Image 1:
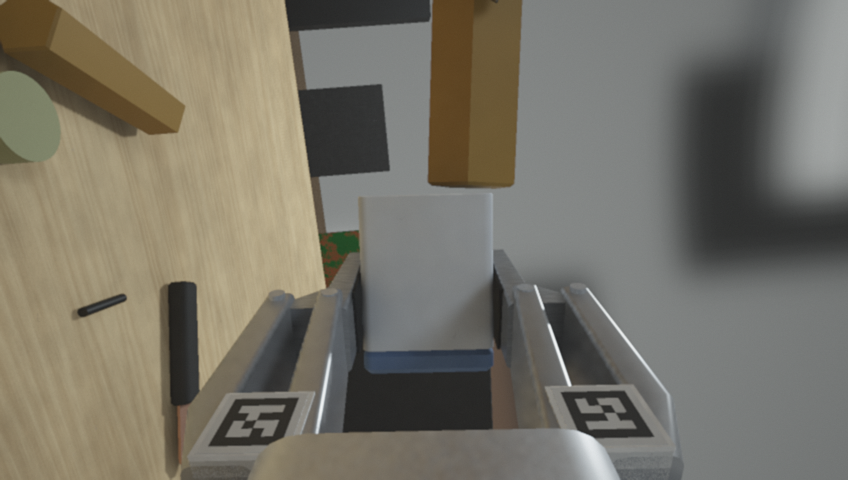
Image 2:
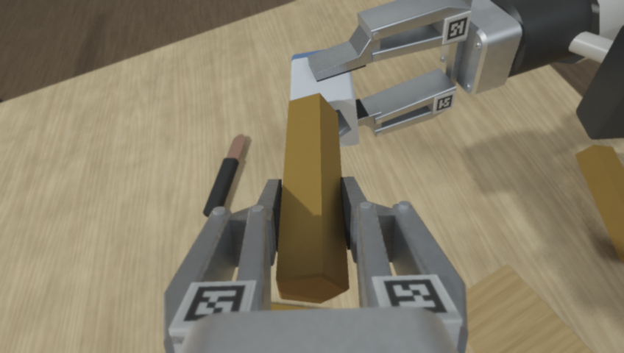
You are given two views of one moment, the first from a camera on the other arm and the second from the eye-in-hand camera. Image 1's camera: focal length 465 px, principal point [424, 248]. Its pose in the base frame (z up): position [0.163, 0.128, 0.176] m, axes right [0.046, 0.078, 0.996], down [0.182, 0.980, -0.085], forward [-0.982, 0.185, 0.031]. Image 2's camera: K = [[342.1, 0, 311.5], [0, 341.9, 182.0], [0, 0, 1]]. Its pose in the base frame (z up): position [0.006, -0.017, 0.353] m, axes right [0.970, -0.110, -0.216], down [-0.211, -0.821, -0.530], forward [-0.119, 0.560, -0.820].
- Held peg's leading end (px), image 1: [471, 187]
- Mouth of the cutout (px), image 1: [425, 195]
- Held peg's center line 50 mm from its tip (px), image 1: [476, 48]
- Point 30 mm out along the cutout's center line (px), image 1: [423, 109]
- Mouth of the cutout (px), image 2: [326, 127]
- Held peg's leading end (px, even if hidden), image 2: [311, 112]
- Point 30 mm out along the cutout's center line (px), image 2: [328, 161]
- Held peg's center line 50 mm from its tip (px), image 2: [310, 172]
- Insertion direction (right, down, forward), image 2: [-0.02, -0.80, 0.60]
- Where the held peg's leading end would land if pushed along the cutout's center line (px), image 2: [311, 109]
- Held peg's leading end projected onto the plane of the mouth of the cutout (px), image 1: [471, 194]

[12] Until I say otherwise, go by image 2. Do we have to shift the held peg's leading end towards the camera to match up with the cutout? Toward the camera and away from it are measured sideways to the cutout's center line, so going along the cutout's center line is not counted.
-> No

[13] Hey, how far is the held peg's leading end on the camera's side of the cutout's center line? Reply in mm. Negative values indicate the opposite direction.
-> 16

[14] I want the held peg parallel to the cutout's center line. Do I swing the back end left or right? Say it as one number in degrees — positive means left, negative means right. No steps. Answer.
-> -1

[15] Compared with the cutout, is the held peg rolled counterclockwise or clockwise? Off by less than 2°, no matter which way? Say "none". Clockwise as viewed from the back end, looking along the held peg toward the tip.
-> Counterclockwise

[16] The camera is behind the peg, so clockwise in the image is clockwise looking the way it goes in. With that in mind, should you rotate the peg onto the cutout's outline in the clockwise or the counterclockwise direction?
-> Rotate it in the clockwise direction.

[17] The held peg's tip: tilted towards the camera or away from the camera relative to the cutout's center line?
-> Away

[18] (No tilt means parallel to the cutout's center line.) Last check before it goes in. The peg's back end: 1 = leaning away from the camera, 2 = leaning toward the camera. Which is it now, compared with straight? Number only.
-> 2
